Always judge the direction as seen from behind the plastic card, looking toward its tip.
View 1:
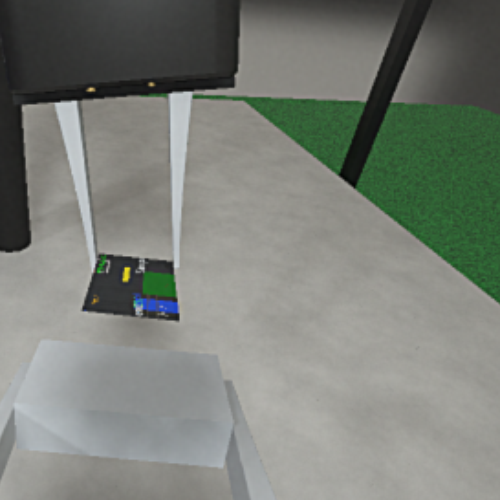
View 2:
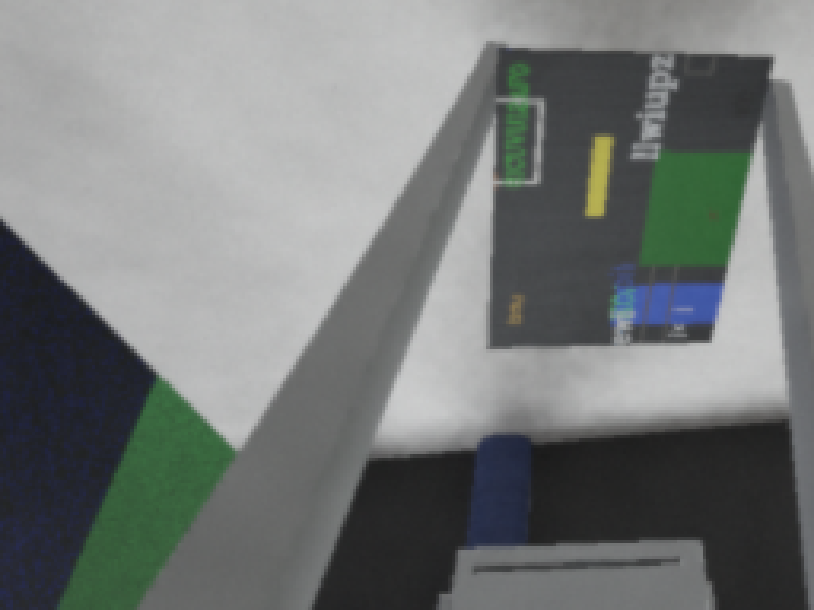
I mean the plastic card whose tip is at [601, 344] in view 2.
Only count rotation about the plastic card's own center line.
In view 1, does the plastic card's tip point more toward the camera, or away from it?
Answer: Toward
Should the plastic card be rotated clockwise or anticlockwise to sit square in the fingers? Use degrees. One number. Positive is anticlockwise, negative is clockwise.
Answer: -10
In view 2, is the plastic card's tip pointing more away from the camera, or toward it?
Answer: Away
